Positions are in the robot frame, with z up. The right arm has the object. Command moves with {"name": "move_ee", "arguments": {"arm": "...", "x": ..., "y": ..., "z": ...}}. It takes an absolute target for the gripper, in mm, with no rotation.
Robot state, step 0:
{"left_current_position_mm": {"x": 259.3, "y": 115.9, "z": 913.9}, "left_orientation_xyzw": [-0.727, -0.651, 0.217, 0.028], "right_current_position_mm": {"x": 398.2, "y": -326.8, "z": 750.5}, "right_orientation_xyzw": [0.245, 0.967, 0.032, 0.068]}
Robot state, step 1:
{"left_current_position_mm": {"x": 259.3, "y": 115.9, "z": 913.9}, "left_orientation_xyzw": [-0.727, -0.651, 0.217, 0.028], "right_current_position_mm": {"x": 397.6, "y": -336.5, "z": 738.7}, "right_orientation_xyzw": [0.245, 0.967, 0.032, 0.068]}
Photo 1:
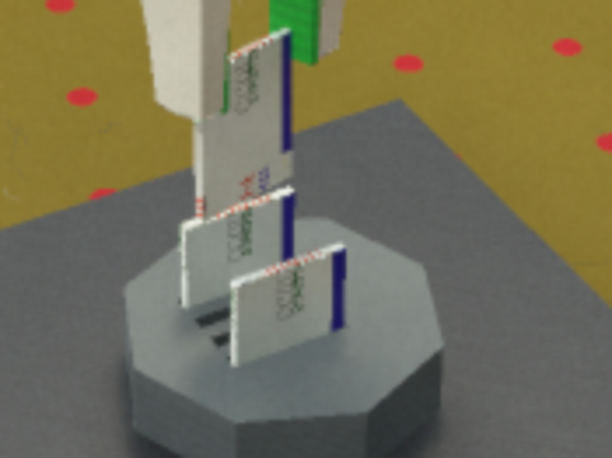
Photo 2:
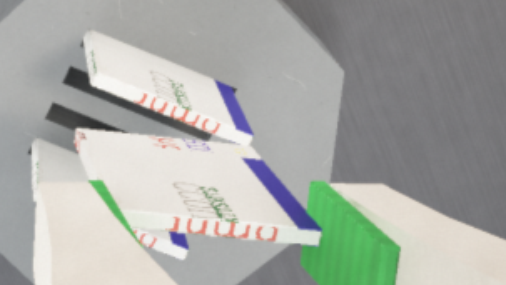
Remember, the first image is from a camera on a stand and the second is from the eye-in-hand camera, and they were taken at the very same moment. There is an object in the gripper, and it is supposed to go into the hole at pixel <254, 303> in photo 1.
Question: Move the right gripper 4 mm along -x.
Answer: {"name": "move_ee", "arguments": {"arm": "right", "x": 393.6, "y": -336.5, "z": 738.7}}

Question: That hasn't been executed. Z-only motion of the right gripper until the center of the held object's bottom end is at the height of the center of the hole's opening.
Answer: {"name": "move_ee", "arguments": {"arm": "right", "x": 397.6, "y": -336.5, "z": 714.4}}
